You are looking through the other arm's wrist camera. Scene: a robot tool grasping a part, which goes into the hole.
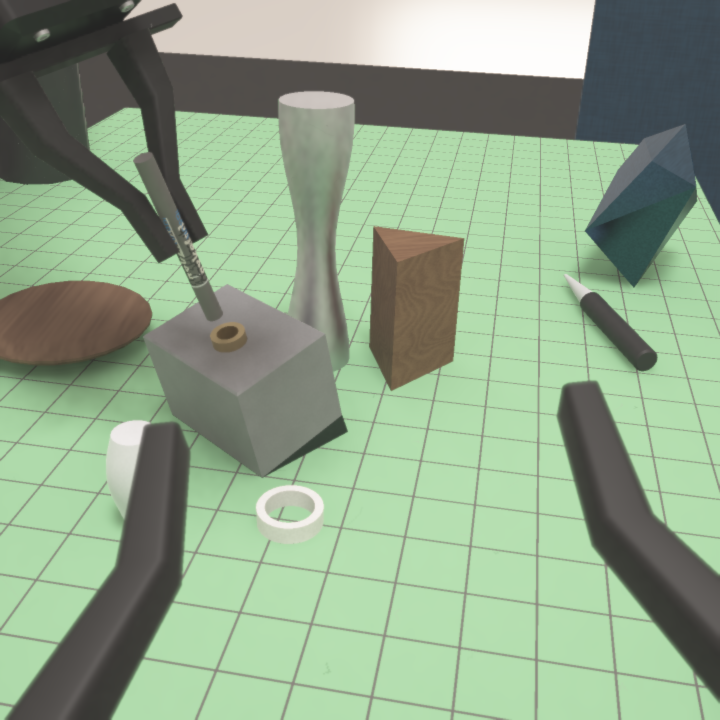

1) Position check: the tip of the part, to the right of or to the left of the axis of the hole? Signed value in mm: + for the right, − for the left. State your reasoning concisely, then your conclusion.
Leading end at (214, 315), hole at (227, 332)
Gap along the axis ≈ 7.4 mm
Pushed straight in, it lands at (219, 330)
Its miss has a component of 7.2 px to the left
Scale that way ≈ 2.57 px/mm
Offset = 7.2 / 2.57 = 2.8 mm
Answer: -2.8
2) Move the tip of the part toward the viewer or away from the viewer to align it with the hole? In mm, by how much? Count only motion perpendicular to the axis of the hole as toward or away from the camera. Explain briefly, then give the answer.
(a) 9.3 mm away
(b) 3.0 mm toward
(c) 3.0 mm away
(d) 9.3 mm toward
Leading end at (214, 315), hole at (227, 332)
Gap along the axis ≈ 7.4 mm
Pushed straight in, it lands at (219, 330)
Its miss has a component of 4.4 px away from the viewer
Scale that way ≈ 1.45 px/mm
Offset = 4.4 / 1.45 = 3.0 mm
Answer: b
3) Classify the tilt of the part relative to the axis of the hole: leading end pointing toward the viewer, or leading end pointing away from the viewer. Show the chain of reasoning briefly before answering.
Leading end at (214, 315)
50 mm back along its center line: (165, 208)
If it were straight, that would be at (180, 201)
The difference has a component of 1.8 px toward the viewer
At about 1.28 px/mm, that's 1.8 / 1.28 = 1.4 mm
Its rear end leans asin(1.4 / 50) = 2° that way, so its leading end points away from the viewer
Answer: away
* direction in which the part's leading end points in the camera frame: [0.23, 0.72, 0.66]
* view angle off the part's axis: 55°
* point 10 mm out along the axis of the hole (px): (221, 312)
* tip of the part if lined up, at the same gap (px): (222, 317)
